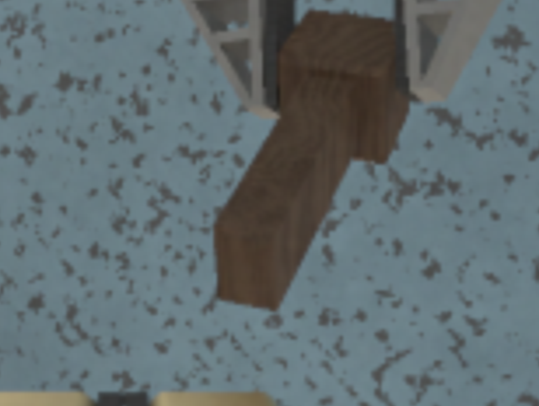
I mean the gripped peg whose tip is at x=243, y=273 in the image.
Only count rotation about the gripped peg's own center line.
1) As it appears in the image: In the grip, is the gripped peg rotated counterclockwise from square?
no

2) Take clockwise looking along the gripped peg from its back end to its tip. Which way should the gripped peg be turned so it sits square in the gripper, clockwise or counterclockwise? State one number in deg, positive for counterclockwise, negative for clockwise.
-16

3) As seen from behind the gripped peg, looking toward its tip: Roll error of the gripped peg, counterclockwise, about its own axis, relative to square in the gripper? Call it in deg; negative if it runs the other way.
16

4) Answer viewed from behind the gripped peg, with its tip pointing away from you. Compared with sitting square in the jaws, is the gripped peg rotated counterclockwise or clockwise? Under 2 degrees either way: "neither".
counterclockwise
